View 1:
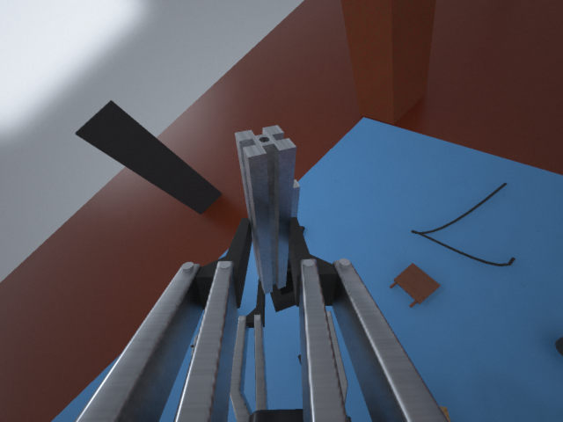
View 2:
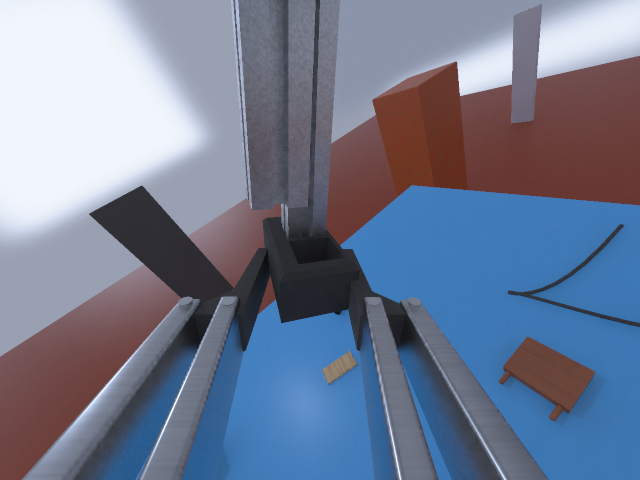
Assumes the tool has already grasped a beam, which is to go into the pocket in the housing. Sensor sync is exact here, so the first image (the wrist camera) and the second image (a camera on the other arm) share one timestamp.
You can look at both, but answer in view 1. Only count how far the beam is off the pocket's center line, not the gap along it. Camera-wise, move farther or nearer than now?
Farther

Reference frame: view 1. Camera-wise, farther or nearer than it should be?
Nearer

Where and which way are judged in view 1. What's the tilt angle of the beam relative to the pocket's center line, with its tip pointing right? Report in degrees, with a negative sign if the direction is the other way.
-0.7

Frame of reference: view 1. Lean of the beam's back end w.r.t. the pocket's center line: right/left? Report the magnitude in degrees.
right, 0.7 deg

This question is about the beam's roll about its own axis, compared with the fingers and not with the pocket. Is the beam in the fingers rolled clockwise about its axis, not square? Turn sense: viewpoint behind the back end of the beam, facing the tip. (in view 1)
no

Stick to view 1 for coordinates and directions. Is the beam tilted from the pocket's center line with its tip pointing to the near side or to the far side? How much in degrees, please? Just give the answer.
near side, 2.0 deg

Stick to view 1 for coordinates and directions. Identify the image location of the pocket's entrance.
[288, 281]

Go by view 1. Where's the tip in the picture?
[271, 280]

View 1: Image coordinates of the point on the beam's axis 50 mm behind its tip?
[269, 251]

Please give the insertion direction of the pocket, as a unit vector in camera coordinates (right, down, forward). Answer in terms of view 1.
[0.00, 0.64, 0.77]

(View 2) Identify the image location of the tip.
[275, 200]

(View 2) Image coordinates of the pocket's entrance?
[315, 249]

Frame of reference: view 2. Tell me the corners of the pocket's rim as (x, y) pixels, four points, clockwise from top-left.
[288, 241], [328, 237], [344, 257], [298, 264]

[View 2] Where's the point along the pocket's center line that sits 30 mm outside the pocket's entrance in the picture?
[317, 186]

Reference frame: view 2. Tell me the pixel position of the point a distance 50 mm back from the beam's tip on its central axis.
[271, 38]

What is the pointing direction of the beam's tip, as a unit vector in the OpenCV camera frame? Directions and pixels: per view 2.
[-0.06, 0.90, 0.42]

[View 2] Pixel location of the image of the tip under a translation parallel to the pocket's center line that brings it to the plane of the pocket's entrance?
[277, 256]

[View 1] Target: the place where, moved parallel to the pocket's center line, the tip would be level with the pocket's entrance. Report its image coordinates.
[272, 290]

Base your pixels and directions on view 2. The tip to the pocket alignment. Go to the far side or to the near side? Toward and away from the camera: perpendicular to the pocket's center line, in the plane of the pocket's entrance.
far side
